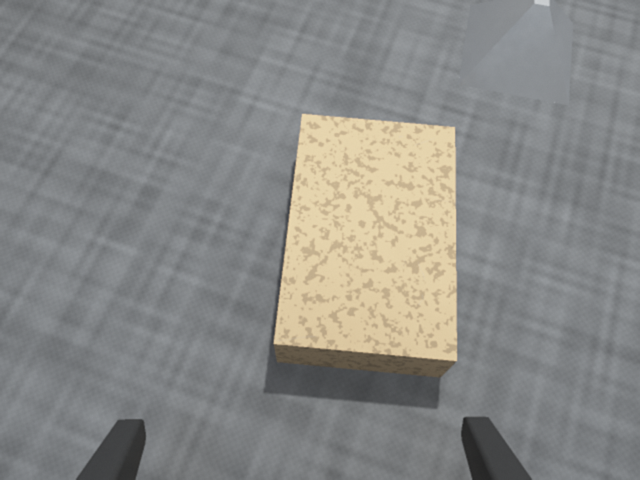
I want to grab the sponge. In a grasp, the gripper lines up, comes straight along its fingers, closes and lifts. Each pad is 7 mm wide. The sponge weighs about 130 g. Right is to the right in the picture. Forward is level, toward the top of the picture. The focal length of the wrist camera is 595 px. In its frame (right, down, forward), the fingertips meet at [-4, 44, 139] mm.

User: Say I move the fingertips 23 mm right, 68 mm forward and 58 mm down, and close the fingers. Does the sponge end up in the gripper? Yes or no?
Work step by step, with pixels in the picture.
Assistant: Open fingertips: [269, 257] and [469, 257]
Their height above the table: 22 mm
Way in: clear.
The fingers overlap it by 11 mm from their tips.
Width at the pads: 62 mm
Once gripped, the pads press on it about 5° from head-on.
Weight: about 130 g
Center of mass: [368, 241]
The pads can hold that.
Answer: Yes

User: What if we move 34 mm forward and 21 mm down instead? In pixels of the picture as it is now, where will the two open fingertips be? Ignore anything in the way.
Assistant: [177, 316] and [432, 315]

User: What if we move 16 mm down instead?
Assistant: [160, 436] and [447, 434]
